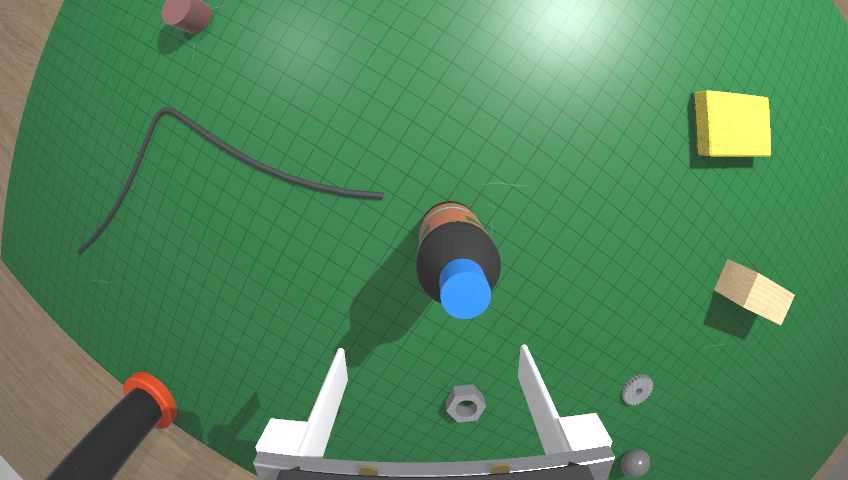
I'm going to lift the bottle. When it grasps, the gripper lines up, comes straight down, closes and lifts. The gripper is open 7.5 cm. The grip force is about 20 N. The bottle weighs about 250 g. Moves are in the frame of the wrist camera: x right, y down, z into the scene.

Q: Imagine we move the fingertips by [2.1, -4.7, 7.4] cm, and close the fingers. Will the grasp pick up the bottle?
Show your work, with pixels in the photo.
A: Open fingertips: [402, 251] and [524, 249]
Their height above the table: 14.4 cm
Way in: clear.
The fingers overlap it by 2.8 cm from their tips.
They meet a corner or a slope.
That's too steep for friction to hold.
Answer: No

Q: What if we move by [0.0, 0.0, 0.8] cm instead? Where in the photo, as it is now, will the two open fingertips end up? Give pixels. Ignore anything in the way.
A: [349, 359] and [514, 356]

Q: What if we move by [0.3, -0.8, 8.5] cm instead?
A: [376, 312] and [493, 309]

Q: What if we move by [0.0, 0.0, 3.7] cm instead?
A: [359, 343] and [502, 340]

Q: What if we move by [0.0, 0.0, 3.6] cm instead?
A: [359, 343] and [502, 340]

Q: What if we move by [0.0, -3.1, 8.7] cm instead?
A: [371, 275] and [488, 273]

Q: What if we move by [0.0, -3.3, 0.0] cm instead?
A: [344, 289] and [521, 286]

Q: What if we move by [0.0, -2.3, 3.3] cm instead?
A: [357, 301] and [505, 298]

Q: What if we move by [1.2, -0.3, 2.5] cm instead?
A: [379, 343] and [530, 339]
